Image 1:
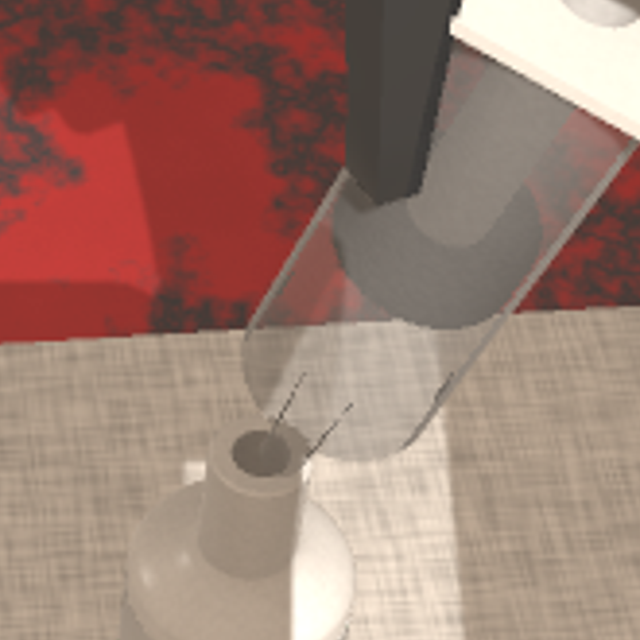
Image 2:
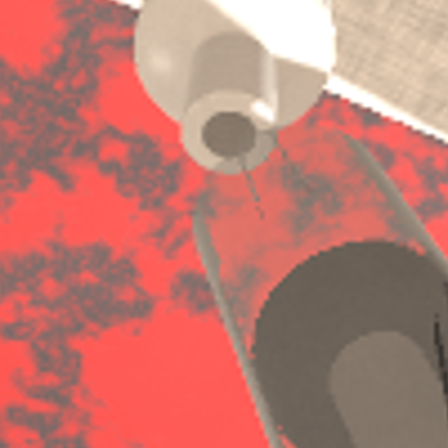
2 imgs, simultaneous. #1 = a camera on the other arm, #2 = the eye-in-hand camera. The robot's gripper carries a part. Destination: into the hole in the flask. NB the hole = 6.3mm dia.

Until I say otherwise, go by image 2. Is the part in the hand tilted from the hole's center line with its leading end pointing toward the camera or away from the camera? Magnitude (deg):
away, 8°
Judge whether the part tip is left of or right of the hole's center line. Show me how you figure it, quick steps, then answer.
Leading end at (256, 147), hole at (229, 134)
Gap along the axis ≈ 2.8 mm
Pushed straight in, it lands at (256, 134)
Its miss has a component of 27.5 px right
Scale that way ≈ 8.77 px/mm
Offset = 27.5 / 8.77 = 3.1 mm
Final answer: right
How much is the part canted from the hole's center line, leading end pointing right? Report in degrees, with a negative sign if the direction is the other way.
-13
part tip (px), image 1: (281, 457)
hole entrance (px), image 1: (261, 453)
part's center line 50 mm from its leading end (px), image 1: (469, 180)
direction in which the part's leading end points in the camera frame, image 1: [-0.24, 0.49, 0.84]
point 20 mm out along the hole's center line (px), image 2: (223, 237)
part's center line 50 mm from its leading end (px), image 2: (394, 407)
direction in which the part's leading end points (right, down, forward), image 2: [-0.27, -0.40, 0.88]
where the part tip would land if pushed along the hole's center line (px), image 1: (278, 474)
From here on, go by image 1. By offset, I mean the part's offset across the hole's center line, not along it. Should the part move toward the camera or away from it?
away
